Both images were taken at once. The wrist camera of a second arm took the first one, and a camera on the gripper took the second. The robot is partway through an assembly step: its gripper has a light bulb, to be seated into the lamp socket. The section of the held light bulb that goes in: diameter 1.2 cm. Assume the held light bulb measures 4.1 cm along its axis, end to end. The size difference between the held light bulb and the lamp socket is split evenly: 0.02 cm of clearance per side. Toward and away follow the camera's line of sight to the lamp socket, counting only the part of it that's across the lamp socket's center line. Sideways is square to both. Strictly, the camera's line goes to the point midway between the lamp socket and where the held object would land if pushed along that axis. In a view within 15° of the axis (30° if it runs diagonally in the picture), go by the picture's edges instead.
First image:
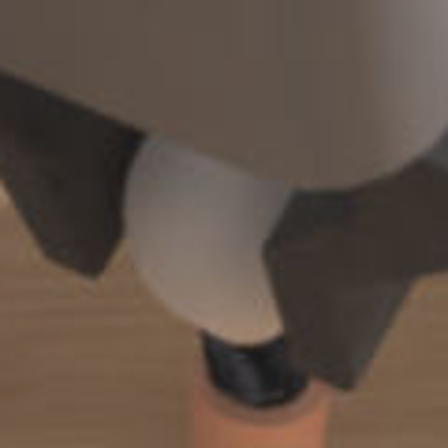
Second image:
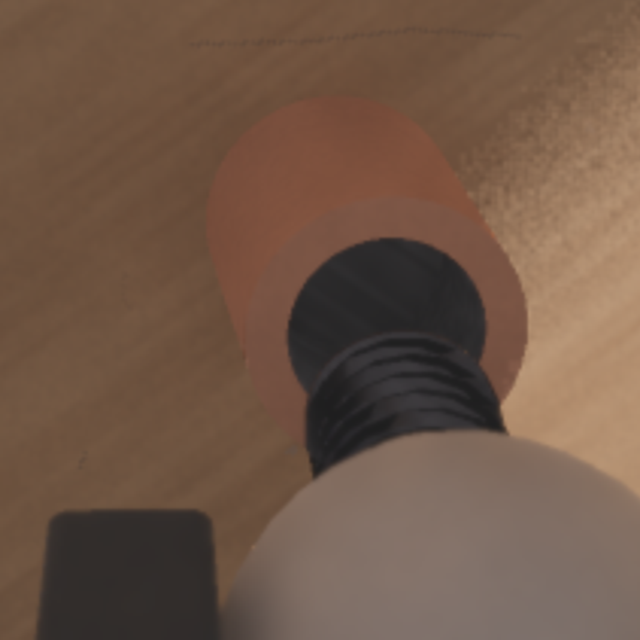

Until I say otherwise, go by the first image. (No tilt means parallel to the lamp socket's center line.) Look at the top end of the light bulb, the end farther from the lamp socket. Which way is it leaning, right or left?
Left
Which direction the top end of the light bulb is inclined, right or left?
It is inclined to the left.
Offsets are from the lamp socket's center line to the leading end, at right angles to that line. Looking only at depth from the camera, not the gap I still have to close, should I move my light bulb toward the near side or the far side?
Toward the far side.
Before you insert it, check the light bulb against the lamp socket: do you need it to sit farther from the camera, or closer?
Farther
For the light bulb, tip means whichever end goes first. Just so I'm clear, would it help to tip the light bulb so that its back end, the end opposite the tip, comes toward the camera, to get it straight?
No
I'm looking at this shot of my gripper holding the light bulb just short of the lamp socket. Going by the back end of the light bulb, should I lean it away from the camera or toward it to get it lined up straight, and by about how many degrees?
Away from the camera, 2°
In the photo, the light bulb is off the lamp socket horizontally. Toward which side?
The left side
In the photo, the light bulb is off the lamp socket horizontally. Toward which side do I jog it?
The right side
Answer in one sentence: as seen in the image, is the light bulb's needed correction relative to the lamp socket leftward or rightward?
Its needed correction is rightward.
